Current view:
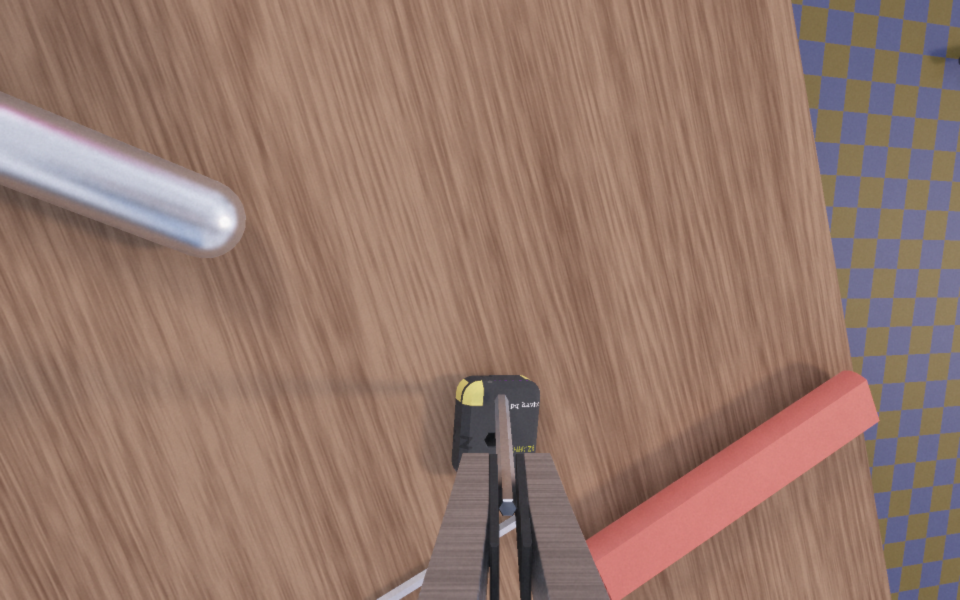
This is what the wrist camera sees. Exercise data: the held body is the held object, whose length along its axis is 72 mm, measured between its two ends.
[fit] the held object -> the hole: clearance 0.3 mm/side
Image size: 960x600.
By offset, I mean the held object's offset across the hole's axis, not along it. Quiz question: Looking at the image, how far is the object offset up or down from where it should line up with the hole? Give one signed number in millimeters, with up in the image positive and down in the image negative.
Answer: +11.8 mm
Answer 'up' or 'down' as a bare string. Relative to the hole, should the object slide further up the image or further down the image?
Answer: down
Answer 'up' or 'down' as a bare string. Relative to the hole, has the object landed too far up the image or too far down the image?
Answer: up
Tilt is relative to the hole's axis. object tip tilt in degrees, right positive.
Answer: 20
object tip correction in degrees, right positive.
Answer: -20
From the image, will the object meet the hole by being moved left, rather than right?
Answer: Yes
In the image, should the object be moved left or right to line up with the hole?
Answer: Left
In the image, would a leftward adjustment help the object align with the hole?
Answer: Yes
